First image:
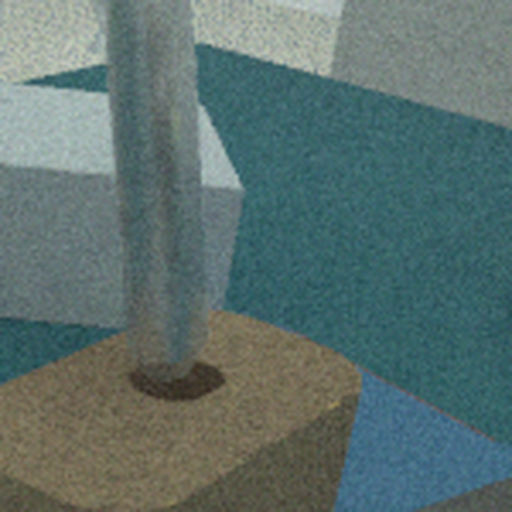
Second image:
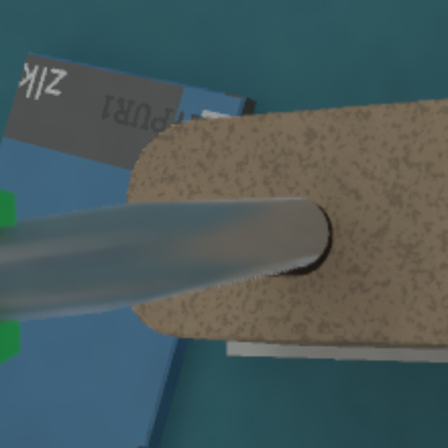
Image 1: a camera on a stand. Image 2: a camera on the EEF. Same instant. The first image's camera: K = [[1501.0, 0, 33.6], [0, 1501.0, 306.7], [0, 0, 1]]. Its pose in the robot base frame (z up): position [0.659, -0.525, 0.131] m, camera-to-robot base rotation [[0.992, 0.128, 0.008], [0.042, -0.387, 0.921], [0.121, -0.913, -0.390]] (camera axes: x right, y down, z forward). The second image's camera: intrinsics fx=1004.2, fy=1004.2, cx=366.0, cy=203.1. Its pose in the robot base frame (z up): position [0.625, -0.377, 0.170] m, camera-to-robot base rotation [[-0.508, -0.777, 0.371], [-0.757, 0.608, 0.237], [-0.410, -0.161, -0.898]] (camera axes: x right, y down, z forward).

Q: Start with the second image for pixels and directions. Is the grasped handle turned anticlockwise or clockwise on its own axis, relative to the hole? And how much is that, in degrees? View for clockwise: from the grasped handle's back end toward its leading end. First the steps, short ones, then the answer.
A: Across its leading end, its midline runs from x=285, y=215 to x=296, y=255
Matched to the hole, that would run from x=290, y=215 to x=291, y=255
So it's rolled about 14° anticlockwise
So: 14 degrees anticlockwise
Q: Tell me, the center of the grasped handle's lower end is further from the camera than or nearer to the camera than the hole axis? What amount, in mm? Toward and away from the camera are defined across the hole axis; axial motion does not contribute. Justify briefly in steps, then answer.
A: The second image: leading end at x=291, y=235, hole at x=284, y=238
The first image: leading end at x=170, y=368, hole at x=176, y=378
Let g be the gap along the axis, d the offset away from the second image's camera, and s the offset downward in the second image
s ≈ -0.7 mm
In the second image it looks -0.9 mm out along the axis: 0.5 g + 0.87 d = -0.9
In the first image it looks 1.2 mm out along the axis: 0.91 g + 0.3 d + 0.29 s = 1.2
Solving: g = 2.3 mm, d = -2.4 mm
So: 2.4 mm nearer
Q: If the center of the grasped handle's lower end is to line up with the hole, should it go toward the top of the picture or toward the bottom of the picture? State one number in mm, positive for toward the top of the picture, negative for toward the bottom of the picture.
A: -0.7
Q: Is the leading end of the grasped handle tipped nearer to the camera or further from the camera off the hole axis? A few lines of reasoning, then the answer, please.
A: Leading end at x=291, y=235
50 mm back along its center line: x=97, y=260
If it were straight, that would be at x=54, y=169
The difference has a component of 58.4 px nearer to the camera
At about 7.82 px/mm, that's 58.4 / 7.82 = 7.5 mm
Its back end leans asin(7.5 / 50) = 9° that way, so its leading end points further from the camera
So: Further
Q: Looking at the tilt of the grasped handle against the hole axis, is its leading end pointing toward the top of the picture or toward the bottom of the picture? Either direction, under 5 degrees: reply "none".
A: Up
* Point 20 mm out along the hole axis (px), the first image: x=199, y=249
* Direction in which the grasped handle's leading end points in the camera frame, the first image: [0.09, 0.93, 0.36]
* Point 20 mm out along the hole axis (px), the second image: x=210, y=218
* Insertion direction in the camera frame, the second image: [0.41, 0.16, 0.90]
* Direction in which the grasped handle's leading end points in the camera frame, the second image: [0.31, -0.02, 0.95]
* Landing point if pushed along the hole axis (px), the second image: x=298, y=237
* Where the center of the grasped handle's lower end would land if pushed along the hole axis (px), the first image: x=167, y=383
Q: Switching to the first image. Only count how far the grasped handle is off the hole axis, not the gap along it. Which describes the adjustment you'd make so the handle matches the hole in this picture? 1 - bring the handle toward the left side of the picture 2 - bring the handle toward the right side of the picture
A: 2
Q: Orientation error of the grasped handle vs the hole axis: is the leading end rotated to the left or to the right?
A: Right
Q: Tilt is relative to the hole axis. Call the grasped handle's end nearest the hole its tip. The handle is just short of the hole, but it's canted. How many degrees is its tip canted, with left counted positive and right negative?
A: -12°
